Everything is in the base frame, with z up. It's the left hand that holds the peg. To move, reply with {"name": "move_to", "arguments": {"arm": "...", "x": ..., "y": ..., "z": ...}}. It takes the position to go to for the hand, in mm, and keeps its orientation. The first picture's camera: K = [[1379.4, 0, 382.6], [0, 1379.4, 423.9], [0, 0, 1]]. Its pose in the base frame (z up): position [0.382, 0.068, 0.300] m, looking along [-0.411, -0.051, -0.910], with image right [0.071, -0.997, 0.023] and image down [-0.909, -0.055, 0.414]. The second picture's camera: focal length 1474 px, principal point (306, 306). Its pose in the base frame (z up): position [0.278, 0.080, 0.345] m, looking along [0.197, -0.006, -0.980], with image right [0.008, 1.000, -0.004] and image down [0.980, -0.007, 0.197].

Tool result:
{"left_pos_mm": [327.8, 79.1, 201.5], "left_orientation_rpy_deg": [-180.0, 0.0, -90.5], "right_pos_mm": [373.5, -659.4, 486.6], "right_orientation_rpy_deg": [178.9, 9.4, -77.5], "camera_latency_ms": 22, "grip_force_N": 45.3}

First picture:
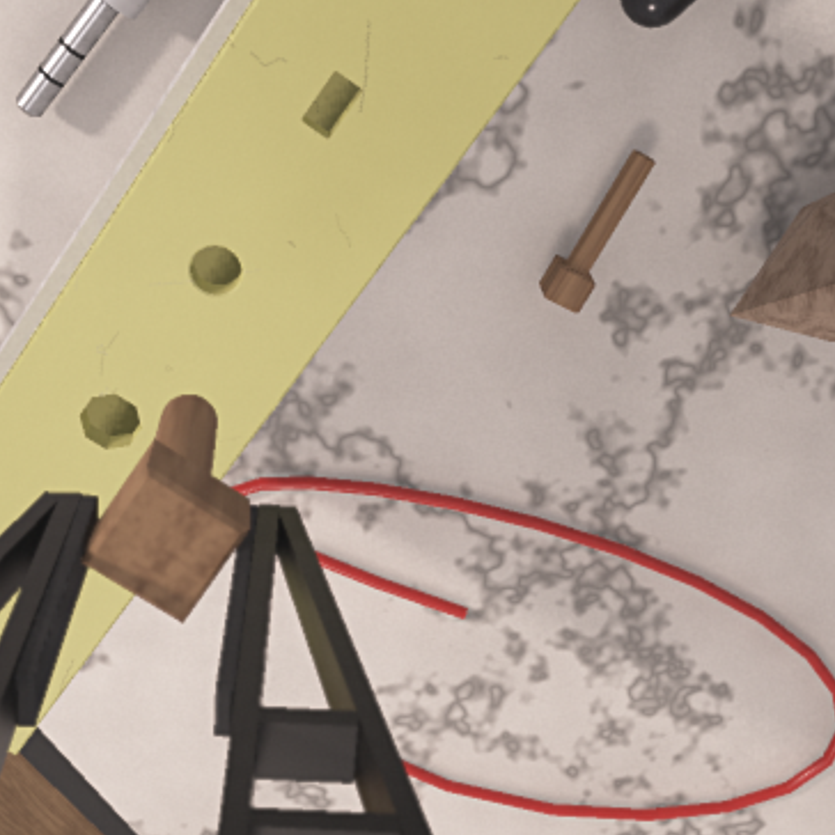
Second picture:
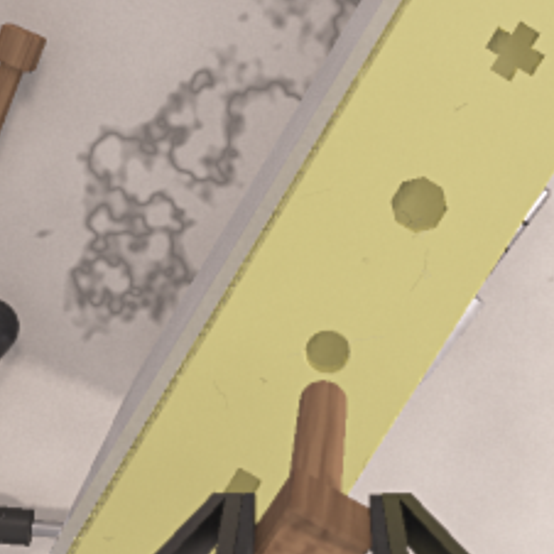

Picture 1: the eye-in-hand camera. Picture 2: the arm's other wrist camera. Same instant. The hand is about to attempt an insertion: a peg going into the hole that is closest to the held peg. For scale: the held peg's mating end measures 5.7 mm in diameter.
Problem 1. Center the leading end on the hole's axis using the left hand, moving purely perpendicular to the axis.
{"name": "move_to", "arguments": {"arm": "left", "x": 330.9, "y": 79.9, "z": 201.5}}
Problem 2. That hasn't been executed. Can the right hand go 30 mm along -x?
{"name": "move_to", "arguments": {"arm": "right", "x": 343.5, "y": -659.4, "z": 486.6}}
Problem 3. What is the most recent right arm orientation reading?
[178.9, 9.4, -77.5]
